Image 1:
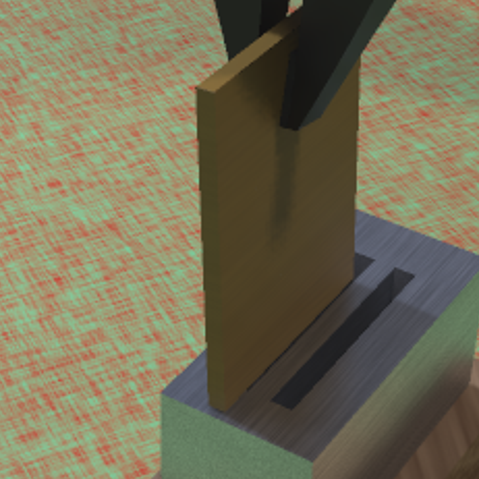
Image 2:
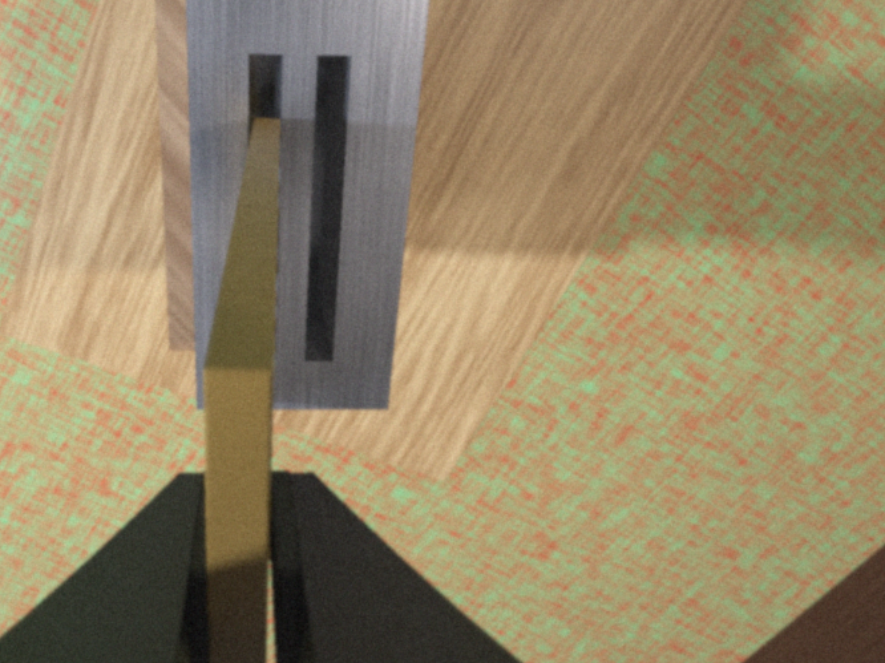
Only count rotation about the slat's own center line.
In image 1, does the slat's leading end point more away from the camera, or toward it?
away
